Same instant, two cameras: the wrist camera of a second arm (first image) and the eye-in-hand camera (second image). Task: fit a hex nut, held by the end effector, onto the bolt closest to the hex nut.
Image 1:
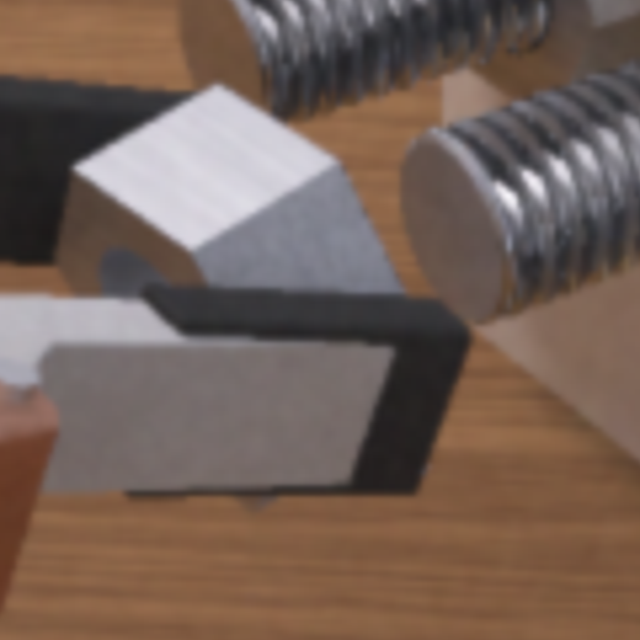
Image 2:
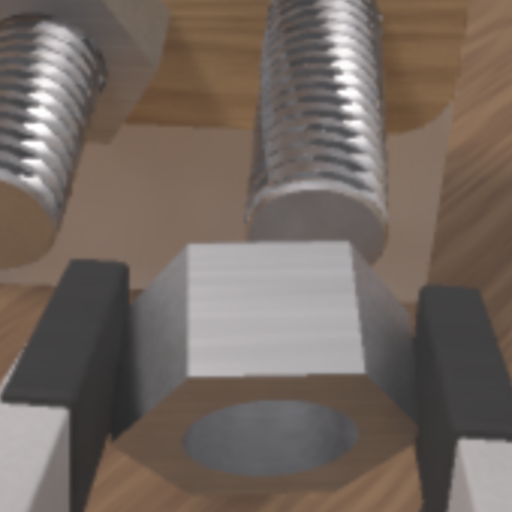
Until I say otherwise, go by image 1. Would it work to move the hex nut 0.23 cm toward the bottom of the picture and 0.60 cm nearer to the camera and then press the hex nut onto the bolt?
Not yet. Swing the hex nut's tail end 11.1 degrees toward the top of the picture, pivoting on its leading end. Then make that move, and slide it straight on.
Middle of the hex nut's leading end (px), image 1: (307, 255)
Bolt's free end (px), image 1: (449, 231)
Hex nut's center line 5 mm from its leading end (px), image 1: (266, 280)
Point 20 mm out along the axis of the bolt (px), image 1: (267, 296)
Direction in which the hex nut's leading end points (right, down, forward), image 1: [0.76, -0.48, 0.43]
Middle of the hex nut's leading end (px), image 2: (263, 313)
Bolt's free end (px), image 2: (316, 238)
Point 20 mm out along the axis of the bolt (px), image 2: (312, 358)
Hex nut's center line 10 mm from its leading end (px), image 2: (267, 385)
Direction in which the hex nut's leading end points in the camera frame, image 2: [-0.05, -0.77, 0.64]
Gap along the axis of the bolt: 1.21 cm
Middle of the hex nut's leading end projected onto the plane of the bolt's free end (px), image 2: (269, 244)
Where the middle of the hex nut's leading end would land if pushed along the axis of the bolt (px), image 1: (414, 217)
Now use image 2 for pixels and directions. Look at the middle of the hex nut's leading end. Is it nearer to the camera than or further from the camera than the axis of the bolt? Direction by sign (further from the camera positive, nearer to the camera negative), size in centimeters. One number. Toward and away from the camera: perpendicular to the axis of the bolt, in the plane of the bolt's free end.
+0.16
